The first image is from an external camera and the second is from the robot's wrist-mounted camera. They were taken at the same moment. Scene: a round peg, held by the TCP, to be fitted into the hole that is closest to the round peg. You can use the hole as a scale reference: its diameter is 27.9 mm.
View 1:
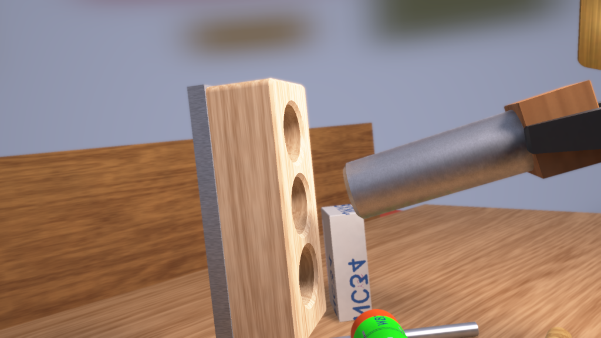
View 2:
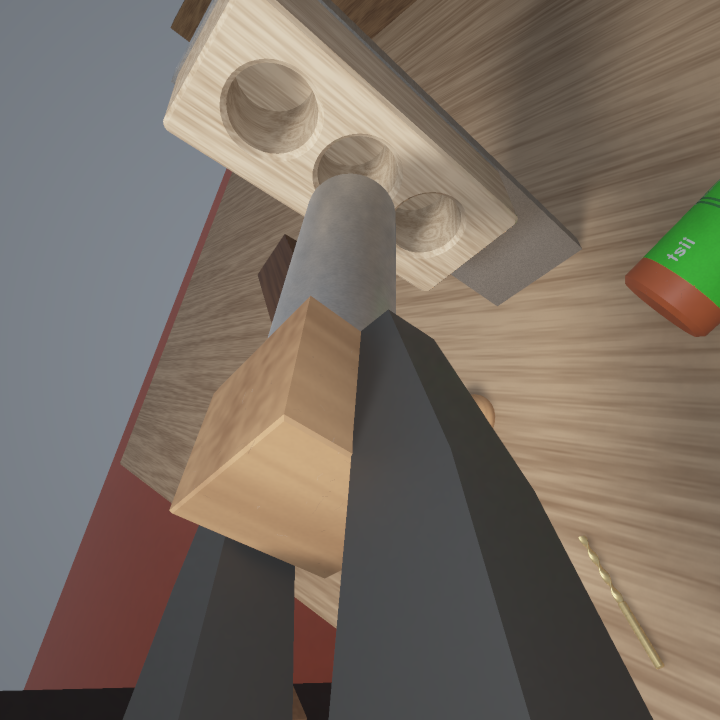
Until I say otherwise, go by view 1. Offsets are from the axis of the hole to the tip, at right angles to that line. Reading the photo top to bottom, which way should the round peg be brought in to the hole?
Toward the bottom

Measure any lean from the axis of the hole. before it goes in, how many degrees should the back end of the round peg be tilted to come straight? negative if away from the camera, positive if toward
+2°

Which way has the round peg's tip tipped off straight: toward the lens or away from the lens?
Toward the lens, by 2°.

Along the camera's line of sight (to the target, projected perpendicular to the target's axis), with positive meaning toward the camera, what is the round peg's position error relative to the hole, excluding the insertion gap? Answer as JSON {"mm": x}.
{"mm": 1}

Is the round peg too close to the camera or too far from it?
Too close

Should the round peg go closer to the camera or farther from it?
Farther

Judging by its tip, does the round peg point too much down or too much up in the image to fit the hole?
down

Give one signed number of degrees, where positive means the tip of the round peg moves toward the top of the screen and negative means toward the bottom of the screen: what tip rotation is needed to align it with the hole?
14

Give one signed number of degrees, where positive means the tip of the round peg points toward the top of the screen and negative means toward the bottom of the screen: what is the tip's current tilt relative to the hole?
-14
